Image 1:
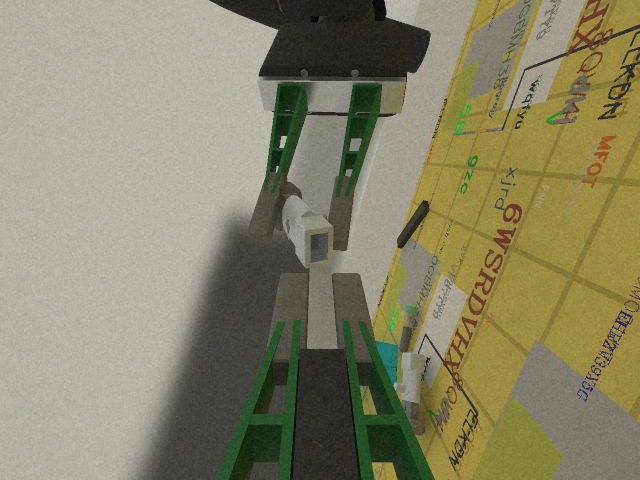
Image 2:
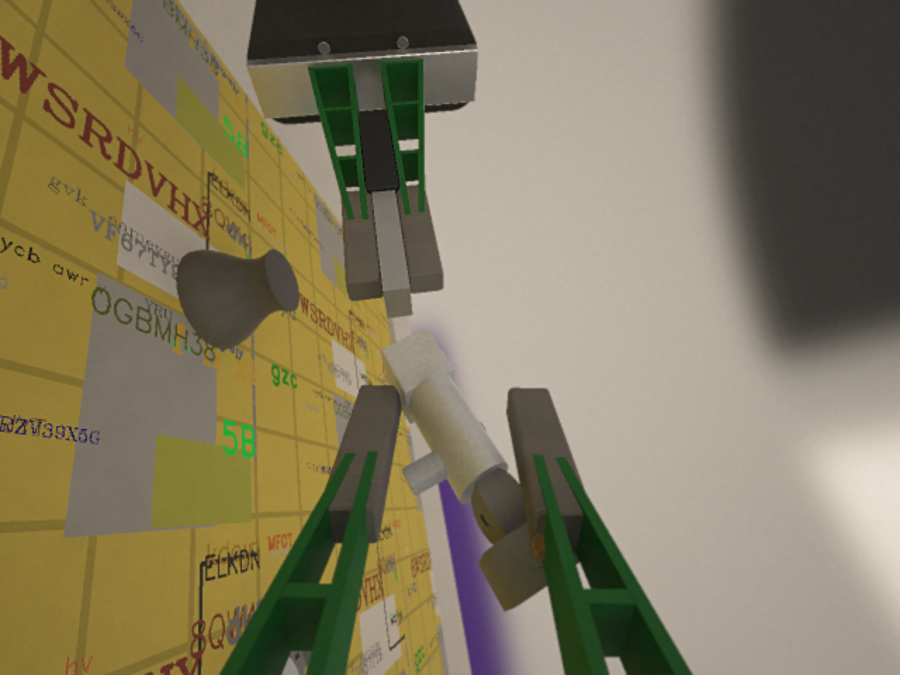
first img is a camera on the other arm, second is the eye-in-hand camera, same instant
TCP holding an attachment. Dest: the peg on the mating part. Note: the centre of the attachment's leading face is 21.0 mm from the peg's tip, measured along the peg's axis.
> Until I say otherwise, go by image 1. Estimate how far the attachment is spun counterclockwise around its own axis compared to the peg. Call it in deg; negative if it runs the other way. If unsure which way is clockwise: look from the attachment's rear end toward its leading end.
0

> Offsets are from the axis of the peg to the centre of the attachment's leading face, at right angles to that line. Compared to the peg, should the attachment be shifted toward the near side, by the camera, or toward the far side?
Toward the far side, 3.2 mm.

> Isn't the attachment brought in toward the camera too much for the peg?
Yes

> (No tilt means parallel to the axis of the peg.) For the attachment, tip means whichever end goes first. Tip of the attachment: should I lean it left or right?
Left.
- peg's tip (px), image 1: (320, 279)
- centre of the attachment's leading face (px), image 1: (319, 247)
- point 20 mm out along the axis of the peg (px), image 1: (319, 255)
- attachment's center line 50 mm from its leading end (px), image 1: (288, 210)
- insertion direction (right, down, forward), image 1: [0.00, 0.42, -0.91]
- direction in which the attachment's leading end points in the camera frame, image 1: [0.35, 0.40, -0.85]
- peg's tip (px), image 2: (398, 303)
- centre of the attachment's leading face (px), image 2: (406, 357)
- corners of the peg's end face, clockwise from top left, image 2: (382, 291), (410, 288), (412, 315), (387, 318)
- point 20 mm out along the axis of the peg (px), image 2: (406, 359)
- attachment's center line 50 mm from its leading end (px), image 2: (509, 526)
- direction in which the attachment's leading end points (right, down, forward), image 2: [-0.50, -0.72, 0.48]
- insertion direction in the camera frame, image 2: [-0.17, -0.82, 0.55]
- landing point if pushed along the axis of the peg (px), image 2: (398, 297)
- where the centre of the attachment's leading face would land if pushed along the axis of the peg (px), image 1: (319, 272)

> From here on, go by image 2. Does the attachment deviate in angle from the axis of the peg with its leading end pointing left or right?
left
